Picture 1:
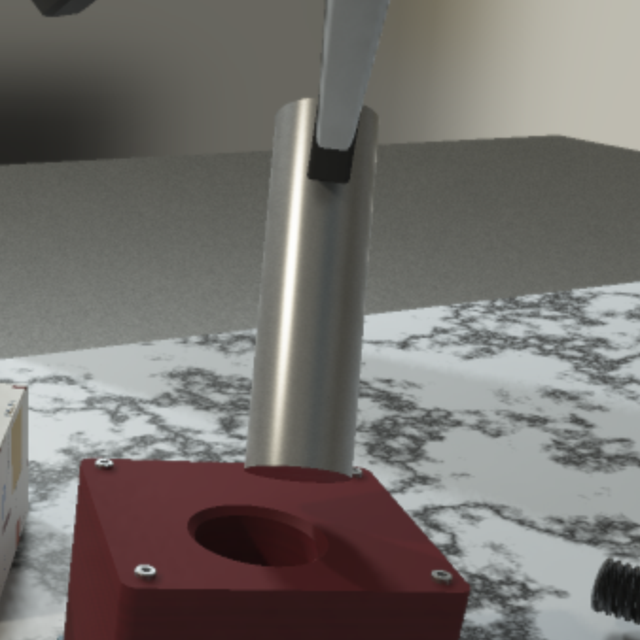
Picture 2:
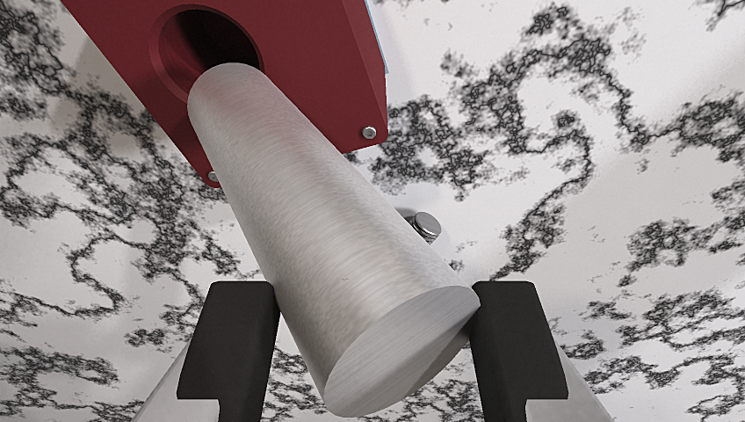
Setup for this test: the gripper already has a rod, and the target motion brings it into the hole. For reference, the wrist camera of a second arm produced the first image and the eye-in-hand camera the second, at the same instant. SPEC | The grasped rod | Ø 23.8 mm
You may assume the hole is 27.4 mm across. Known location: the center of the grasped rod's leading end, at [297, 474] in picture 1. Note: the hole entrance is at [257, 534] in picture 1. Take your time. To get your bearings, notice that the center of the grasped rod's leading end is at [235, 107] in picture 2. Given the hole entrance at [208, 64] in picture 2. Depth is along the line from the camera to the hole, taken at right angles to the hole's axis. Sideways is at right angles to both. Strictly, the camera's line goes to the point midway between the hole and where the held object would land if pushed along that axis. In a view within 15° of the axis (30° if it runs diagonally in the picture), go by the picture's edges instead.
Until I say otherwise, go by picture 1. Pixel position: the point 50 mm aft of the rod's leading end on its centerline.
[315, 258]
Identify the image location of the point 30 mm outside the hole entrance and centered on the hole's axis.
[277, 406]
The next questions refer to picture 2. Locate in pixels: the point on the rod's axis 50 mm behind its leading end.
[307, 210]
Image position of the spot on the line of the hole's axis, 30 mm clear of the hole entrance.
[168, 121]
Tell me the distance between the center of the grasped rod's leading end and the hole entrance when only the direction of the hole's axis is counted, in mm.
12 mm
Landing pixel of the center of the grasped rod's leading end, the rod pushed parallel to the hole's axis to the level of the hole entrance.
[245, 87]
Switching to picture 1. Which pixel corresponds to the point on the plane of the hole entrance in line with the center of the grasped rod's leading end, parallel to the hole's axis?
[289, 522]
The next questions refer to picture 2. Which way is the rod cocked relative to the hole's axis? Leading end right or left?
left
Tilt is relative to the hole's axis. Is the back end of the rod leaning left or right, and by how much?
Right, 20°
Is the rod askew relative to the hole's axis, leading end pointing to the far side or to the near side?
far side
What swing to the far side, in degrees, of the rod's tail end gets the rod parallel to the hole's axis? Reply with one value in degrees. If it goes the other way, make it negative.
22
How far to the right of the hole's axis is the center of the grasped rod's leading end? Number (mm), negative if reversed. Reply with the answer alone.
11
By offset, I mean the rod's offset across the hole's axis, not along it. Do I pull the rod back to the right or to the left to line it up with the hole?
left
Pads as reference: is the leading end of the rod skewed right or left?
left
